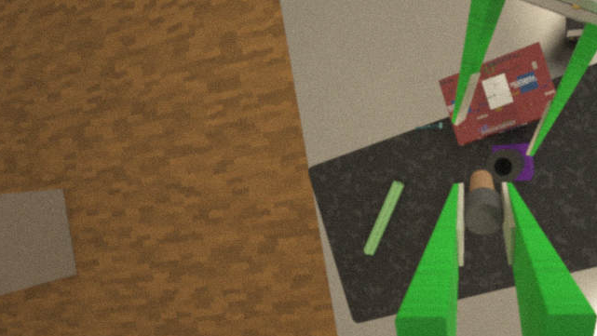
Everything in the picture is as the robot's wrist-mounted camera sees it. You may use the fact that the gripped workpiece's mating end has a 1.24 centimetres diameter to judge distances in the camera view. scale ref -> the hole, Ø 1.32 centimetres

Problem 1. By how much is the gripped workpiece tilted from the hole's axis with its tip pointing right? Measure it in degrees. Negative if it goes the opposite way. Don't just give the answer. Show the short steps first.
Tip at [481, 179]
30 mm back along its center line: [483, 212]
If it were straight, that would be at [468, 186]
The difference has a component of 14.0 px right
At about 2.3 px/mm, that's 14.0 / 2.3 = 6.1 mm
Its rear end leans asin(6.1 / 30) = 12° that way, so its tip points left
So: -12
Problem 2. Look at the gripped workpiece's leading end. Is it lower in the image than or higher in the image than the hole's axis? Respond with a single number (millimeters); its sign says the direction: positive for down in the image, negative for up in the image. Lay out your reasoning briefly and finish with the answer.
Tip at [481, 179], hole at [503, 166]
Gap along the axis ≈ 69.4 mm
Pushed straight in, it lands at [499, 170]
Its miss has a component of 3.3 px down in the image
Scale that way ≈ 1.41 px/mm
Offset = 3.3 / 1.41 = 2.3 mm
So: 2.3
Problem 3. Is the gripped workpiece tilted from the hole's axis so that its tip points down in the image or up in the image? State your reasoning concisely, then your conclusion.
Tip at [481, 179]
30 mm back along its center line: [483, 212]
If it were straight, that would be at [468, 186]
The difference has a component of 27.0 px down in the image
At about 2.33 px/mm, that's 27.0 / 2.33 = 11.6 mm
Its rear end leans asin(11.6 / 30) = 23° that way, so its tip points up in the image
So: up
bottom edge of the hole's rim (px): [502, 176]
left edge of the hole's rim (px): [493, 166]
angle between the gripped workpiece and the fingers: 0°
